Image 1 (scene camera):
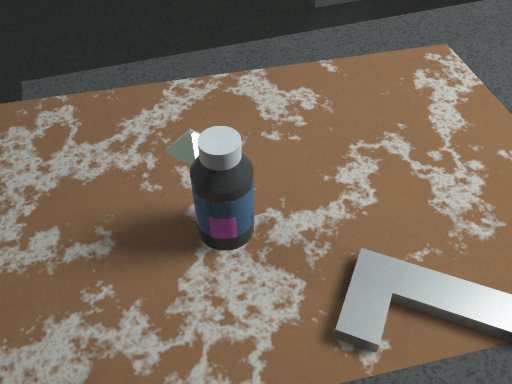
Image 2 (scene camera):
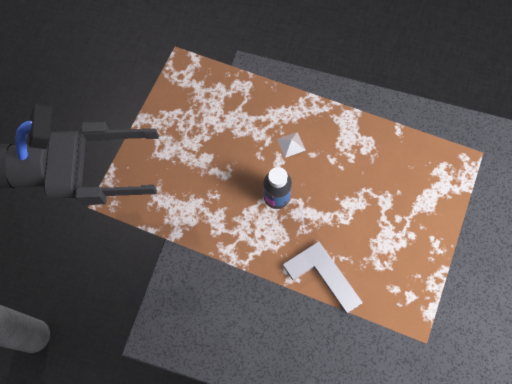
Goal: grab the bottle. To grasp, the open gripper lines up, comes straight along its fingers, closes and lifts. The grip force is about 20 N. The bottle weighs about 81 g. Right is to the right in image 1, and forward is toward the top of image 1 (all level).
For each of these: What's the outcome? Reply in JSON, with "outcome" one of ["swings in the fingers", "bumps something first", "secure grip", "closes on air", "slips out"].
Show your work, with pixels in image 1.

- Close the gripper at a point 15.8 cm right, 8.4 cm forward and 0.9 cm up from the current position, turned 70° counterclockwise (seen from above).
Open fingertips: (141, 134) and (279, 107)
Their height above the table: 11.1 cm
Way in: clear.
Between the pads: nothing. They close 0.8 cm to the side of it.
Answer: {"outcome": "closes on air"}
